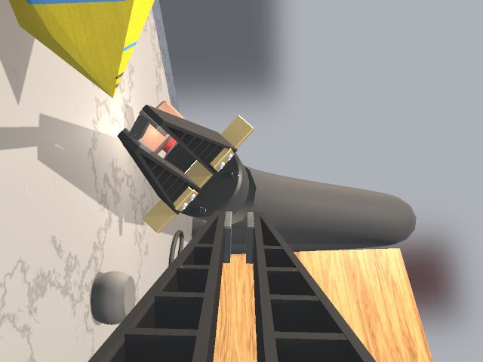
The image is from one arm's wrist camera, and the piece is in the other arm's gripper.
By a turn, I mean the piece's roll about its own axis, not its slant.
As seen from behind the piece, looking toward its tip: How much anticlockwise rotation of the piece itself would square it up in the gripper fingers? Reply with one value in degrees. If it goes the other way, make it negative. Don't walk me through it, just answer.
14

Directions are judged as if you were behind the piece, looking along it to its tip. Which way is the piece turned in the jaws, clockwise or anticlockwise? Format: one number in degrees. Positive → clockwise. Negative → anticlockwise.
14

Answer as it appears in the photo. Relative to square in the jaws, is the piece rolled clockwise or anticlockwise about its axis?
Anticlockwise
